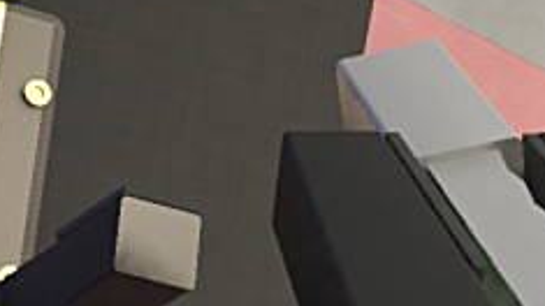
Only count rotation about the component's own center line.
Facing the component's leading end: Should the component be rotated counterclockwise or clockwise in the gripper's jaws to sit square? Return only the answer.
Counterclockwise
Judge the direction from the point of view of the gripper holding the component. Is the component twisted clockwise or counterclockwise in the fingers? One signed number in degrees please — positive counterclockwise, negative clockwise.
14
